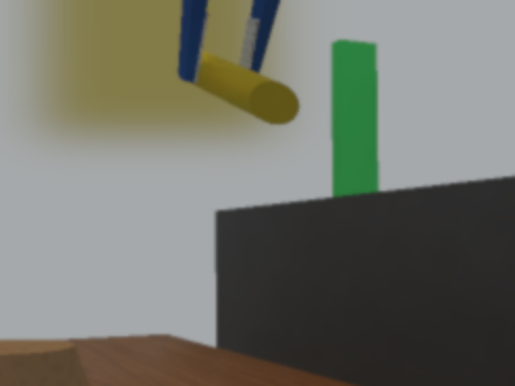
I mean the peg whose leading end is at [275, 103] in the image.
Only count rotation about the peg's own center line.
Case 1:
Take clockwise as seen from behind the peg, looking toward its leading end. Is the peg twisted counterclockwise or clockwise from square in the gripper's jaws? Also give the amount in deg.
Counterclockwise, 16.1°
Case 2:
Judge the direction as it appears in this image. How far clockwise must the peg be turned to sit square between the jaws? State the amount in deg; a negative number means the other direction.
-16.1
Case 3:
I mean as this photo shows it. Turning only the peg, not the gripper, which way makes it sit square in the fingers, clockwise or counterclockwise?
Counterclockwise
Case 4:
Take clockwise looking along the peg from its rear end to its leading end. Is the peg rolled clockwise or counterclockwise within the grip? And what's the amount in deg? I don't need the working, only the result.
Counterclockwise, 16.1°
